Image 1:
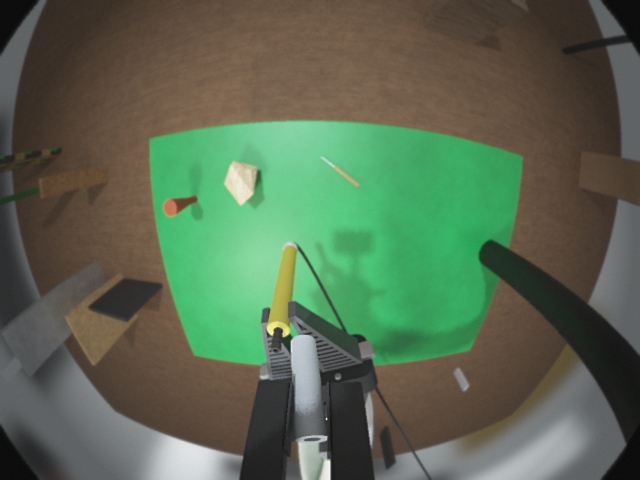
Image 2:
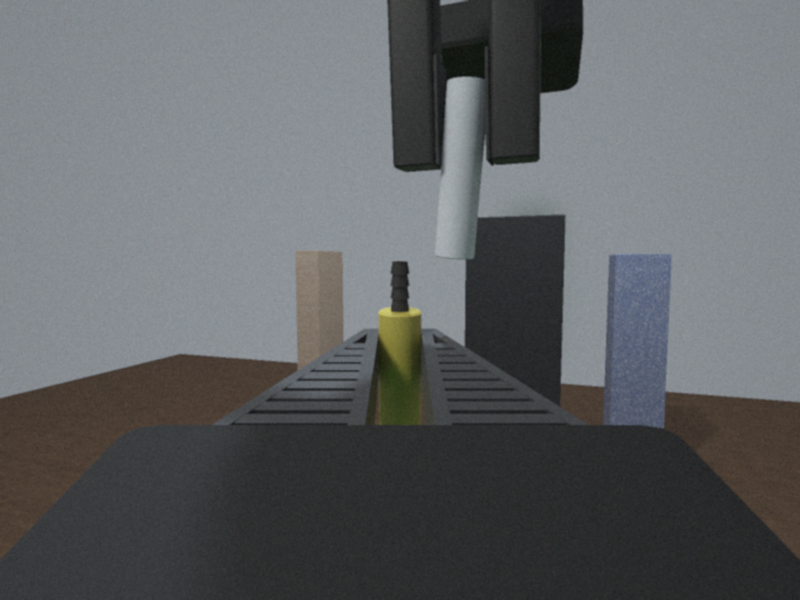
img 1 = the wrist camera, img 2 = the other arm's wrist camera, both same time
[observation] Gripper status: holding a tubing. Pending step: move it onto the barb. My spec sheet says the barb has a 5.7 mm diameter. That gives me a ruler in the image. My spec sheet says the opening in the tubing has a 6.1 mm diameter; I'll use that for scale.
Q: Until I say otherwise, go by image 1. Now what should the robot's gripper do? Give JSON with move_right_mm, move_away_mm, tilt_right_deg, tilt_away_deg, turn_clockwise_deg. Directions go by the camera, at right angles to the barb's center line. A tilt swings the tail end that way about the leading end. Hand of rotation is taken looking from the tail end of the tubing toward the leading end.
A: {"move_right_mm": -13.2, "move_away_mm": 10.1, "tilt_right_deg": -4, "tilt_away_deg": -1, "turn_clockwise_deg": 0}
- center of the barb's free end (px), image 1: (275, 350)
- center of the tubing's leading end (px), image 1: (303, 342)
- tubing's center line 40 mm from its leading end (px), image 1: (310, 419)
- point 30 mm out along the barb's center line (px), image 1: (269, 402)
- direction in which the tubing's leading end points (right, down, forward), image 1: [-0.11, -0.43, 0.90]
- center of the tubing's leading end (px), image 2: (454, 256)
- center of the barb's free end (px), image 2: (400, 261)
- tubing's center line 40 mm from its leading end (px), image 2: (465, 115)
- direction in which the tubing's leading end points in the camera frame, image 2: [-0.06, 0.97, 0.22]
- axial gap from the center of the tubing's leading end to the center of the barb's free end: 1.0 mm
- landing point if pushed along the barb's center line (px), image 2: (454, 260)
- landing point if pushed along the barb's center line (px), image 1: (303, 340)
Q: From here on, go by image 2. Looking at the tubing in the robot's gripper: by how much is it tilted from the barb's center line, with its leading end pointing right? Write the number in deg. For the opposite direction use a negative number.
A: -3
